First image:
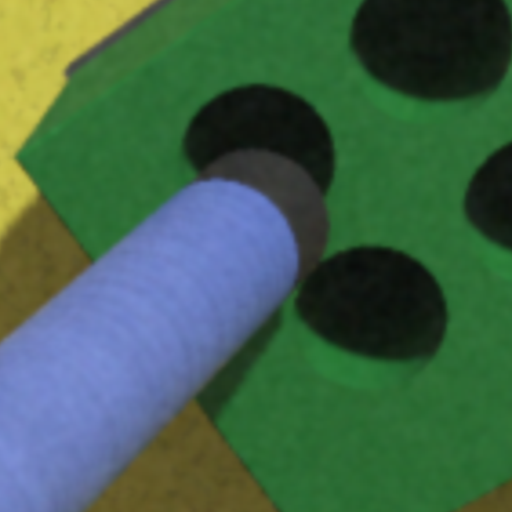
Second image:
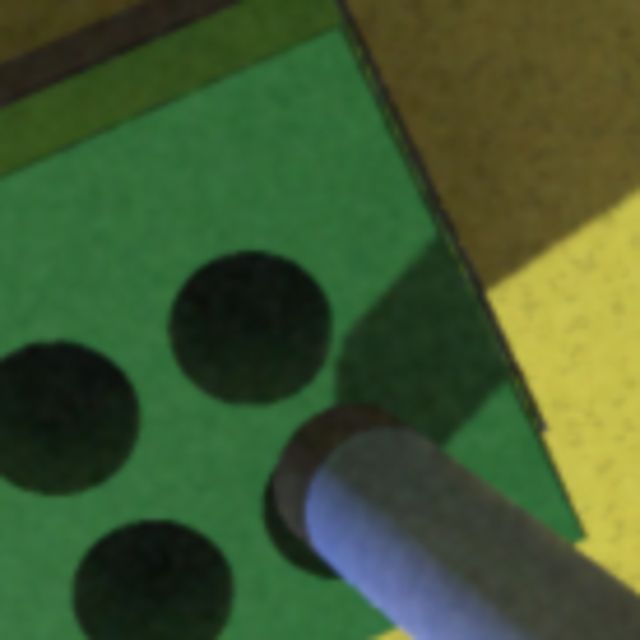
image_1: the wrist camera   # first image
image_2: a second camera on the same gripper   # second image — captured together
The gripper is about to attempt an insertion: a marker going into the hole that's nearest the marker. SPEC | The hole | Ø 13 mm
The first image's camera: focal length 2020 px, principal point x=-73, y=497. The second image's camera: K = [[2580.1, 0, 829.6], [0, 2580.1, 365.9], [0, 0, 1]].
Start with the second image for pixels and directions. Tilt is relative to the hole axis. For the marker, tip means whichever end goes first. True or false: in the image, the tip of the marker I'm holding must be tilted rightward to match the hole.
True
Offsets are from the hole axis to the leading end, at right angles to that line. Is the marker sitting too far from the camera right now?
No
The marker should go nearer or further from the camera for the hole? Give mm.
Further, 4 mm.
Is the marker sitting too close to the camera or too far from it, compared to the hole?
Too close
